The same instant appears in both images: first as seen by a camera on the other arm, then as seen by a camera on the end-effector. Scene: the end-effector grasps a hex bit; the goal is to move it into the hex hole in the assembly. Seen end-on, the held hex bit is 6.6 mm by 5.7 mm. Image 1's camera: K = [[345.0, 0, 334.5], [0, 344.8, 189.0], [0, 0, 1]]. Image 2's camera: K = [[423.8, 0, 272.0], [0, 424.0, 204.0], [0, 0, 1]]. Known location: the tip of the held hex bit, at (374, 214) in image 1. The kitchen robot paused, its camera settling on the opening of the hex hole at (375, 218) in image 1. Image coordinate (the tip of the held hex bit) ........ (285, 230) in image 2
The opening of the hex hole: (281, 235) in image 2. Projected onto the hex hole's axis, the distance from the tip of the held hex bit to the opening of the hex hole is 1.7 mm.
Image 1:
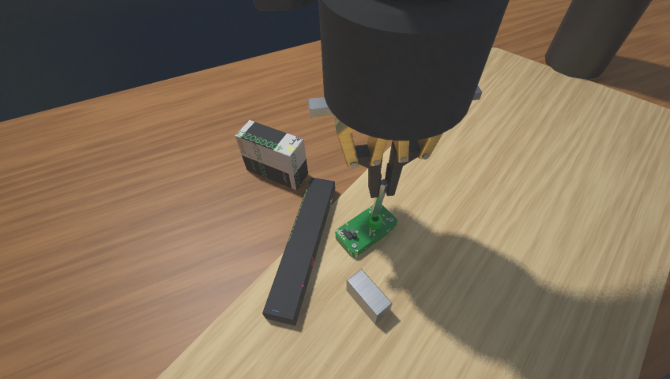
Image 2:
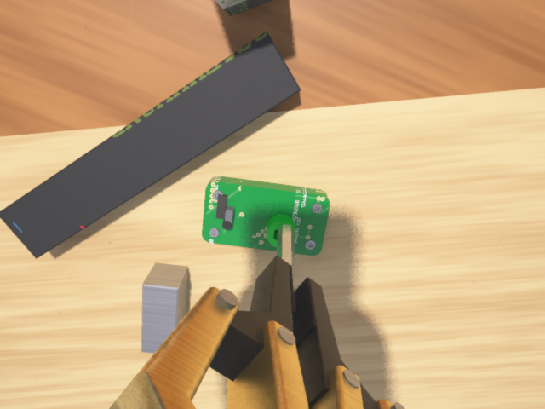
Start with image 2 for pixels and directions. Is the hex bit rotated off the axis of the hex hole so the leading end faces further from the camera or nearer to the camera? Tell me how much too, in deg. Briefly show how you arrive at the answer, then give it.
Leading end at (285, 230)
20 mm back along its center line: (285, 257)
If it were straight, that would be at (286, 251)
The difference has a component of 6.0 px further from the camera
At about 2.56 px/mm, that's 6.0 / 2.56 = 2.3 mm
Its tail end leans asin(2.3 / 20) = 7° that way, so its leading end points nearer to the camera
Answer: 7 degrees nearer
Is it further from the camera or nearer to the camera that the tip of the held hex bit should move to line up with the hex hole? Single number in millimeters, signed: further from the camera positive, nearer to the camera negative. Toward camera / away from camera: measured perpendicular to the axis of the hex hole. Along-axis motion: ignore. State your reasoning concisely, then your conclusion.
Image 2: leading end at (285, 230), hex hole at (281, 235)
Image 1: leading end at (374, 214), hex hole at (375, 218)
Let g be the gap along the axis, d the offset away from image 2's camera, and s the offset to the right in image 2
s ≈ 1.9 mm
In image 2 it looks -1.9 mm out along the axis: 0.38 g + 0.92 d - 0.01 s = -1.9
In image 1 it looks 3.5 mm out along the axis: 0.53 g - 0.45 d + 0.71 s = 3.5
Solving: g = 1.7 mm, d = -2.8 mm
Answer: +2.8
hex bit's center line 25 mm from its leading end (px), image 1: (378, 200)
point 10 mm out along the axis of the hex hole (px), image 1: (376, 212)
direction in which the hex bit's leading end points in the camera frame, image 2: [0.03, -0.42, 0.90]
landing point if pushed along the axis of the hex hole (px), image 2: (285, 228)
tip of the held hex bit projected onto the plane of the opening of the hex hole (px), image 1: (374, 215)
